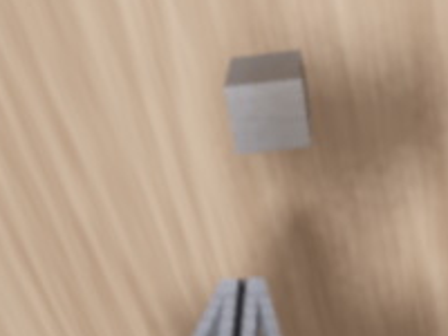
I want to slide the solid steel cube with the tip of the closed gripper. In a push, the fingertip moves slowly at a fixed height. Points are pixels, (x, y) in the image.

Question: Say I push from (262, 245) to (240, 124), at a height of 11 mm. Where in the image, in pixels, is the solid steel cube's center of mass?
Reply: (269, 100)

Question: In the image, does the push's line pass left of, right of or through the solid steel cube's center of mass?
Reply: Left of it

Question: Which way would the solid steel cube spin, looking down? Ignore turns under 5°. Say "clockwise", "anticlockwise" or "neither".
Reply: clockwise
